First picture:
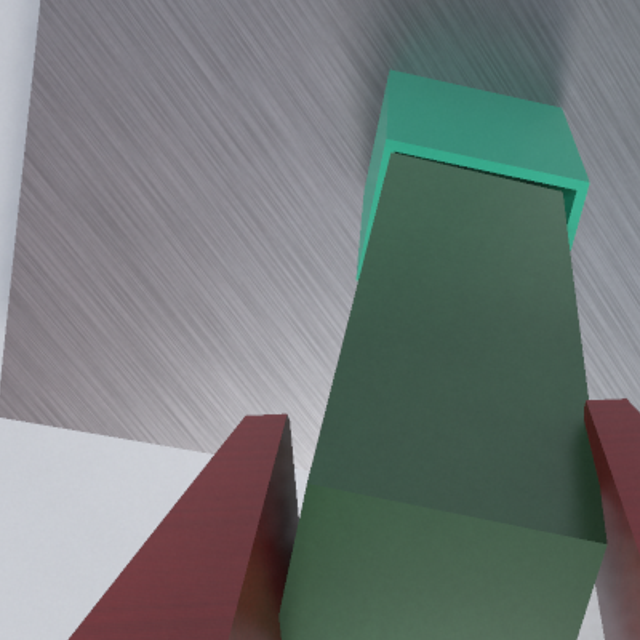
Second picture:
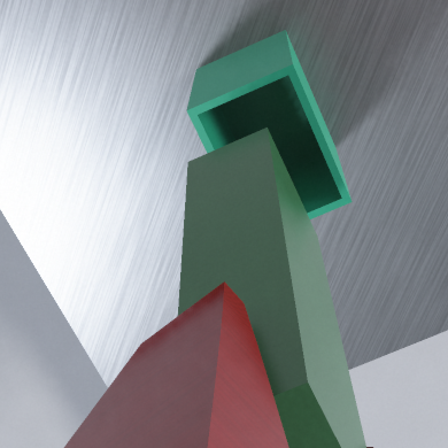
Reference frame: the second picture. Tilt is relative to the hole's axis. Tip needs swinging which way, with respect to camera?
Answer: Away from the camera.
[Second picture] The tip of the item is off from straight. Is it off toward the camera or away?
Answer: toward
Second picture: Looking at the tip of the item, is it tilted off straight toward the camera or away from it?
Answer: Toward
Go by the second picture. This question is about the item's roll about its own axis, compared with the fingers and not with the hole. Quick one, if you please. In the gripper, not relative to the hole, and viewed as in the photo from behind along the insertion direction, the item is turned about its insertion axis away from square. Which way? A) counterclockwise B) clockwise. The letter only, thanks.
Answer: B
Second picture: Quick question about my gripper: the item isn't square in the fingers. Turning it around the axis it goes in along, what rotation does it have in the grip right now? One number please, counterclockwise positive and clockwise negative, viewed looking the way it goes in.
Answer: -14.5°
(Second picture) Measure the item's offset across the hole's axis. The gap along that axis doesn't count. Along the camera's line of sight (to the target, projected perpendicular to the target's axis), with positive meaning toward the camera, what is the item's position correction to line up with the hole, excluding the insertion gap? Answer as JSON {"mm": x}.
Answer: {"mm": 4.1}
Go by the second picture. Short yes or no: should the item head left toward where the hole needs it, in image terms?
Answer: No
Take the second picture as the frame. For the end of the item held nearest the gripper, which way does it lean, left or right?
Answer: right
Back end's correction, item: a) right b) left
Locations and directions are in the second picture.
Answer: b
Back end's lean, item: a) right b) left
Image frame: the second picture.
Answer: a
